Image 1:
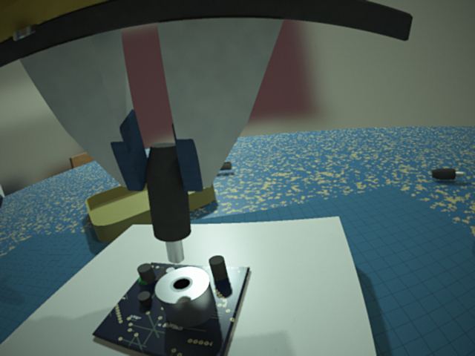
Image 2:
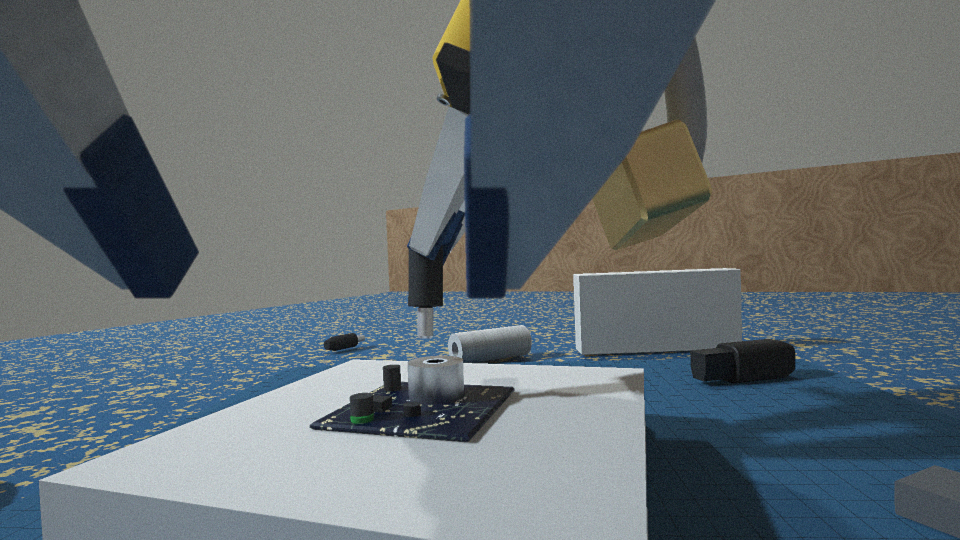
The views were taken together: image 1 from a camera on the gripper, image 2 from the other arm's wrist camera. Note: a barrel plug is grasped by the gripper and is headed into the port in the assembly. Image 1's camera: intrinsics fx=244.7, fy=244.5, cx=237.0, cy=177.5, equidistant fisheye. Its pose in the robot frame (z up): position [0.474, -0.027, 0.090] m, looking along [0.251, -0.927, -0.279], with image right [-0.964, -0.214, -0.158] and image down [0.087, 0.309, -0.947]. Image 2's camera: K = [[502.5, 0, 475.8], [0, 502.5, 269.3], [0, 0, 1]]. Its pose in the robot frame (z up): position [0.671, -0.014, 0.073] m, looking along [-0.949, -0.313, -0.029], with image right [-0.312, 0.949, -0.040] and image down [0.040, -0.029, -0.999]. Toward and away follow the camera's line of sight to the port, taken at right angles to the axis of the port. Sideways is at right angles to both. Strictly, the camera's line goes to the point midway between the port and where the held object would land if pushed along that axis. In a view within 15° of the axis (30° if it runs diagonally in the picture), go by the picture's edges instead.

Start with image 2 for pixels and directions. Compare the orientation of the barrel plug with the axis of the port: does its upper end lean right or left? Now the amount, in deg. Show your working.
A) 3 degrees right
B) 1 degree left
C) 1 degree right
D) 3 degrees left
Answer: Lower end at [425, 338]
20 mm back along its center line: [425, 279]
If it were straight, that would be at [423, 279]
The difference has a component of 2.7 px right
At about 2.93 px/mm, that's 2.7 / 2.93 = 0.9 mm
Its upper end leans asin(0.9 / 20) = 3° that way, so its lower end points left
=> A
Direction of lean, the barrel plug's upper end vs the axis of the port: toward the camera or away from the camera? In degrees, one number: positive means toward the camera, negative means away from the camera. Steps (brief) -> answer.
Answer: If it were straight, the barrel plug would be seen about 81° from end-on
It's seen about 90° from end-on
Its upper end leans 90 - 81 = 9° away from the camera, so its lower end points toward the camera
=> -9
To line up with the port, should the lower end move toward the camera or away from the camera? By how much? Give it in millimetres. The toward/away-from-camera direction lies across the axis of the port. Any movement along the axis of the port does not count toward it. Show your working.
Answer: Image 2: lower end at [425, 338], port at [435, 361]
Image 1: lower end at [176, 260], port at [181, 283]
Let g be the gap along the axis, d the offset away from image 2's camera, and s the offset to the right in image 2
s ≈ -3.0 mm
In image 2 it looks 7.9 mm out along the axis: 0.98 g + 0.2 d = 7.9
In image 1 it looks 1.1 mm across the axis (right is positive): 0.98 d - 0.21 s = 1.1
Solving: g = 8.0 mm, d = 0.5 mm
=> 0.5 mm toward
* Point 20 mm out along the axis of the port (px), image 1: [164, 233]
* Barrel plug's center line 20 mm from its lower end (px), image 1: [169, 205]
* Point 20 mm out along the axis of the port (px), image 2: [432, 302]
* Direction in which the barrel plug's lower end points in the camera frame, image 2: [0.01, 0.99, -0.13]
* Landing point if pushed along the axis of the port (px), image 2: [426, 361]
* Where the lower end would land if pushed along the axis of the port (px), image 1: [182, 278]
